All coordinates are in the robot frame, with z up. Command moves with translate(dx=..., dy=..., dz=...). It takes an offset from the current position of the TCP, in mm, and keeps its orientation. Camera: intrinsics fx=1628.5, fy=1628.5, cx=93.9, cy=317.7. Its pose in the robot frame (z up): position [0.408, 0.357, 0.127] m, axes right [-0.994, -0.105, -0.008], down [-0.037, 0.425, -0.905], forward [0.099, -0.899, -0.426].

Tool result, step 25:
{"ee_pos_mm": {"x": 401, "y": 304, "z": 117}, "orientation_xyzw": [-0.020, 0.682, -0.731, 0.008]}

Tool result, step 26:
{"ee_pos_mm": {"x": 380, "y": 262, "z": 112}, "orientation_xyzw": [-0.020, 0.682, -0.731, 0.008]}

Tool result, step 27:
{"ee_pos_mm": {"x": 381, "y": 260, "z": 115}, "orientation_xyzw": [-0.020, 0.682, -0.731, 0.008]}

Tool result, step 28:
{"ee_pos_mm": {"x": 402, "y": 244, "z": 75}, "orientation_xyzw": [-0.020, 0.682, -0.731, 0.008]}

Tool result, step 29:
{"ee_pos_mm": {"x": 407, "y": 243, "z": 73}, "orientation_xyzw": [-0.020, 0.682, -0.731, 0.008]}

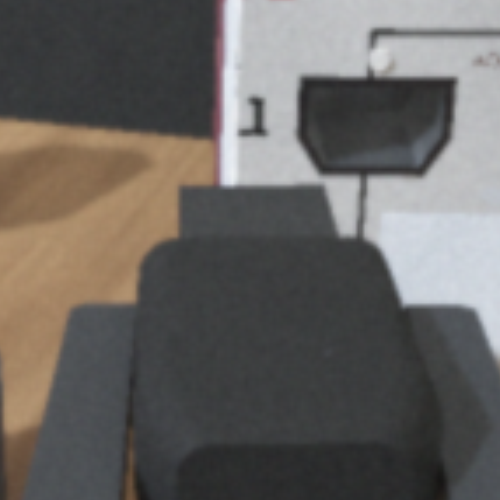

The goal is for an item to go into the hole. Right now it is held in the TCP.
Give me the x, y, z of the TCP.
{"x": 407, "y": 243, "z": 73}
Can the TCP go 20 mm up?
translate(dx=0, dy=0, dz=20)
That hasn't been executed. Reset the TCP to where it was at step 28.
translate(dx=-5, dy=1, dz=2)
